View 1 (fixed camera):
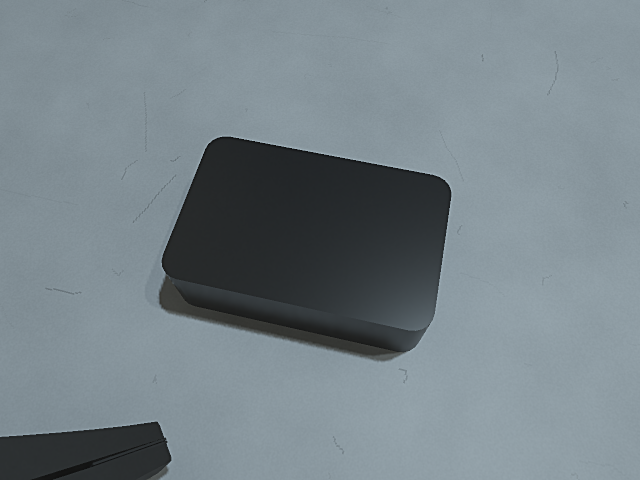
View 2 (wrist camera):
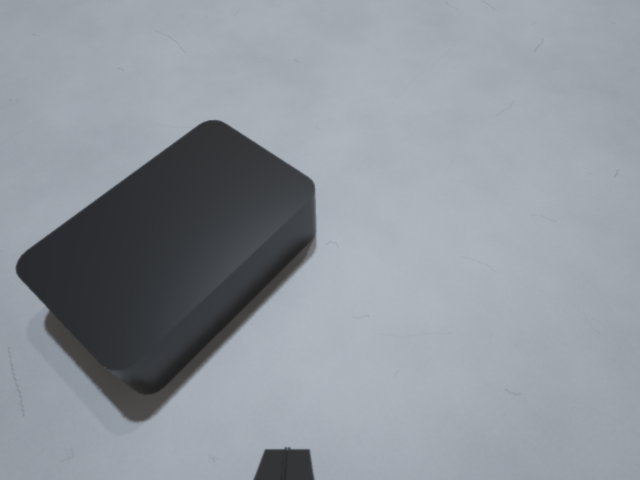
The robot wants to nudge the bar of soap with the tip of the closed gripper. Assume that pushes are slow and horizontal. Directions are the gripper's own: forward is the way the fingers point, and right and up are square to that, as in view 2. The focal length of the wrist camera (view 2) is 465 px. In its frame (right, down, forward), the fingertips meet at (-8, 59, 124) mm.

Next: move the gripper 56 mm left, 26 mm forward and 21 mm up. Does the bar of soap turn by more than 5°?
Yes.

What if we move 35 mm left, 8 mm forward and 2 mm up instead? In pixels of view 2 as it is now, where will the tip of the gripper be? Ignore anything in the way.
(165, 432)

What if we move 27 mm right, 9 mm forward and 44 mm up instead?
(392, 292)

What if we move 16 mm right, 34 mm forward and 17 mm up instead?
(344, 339)
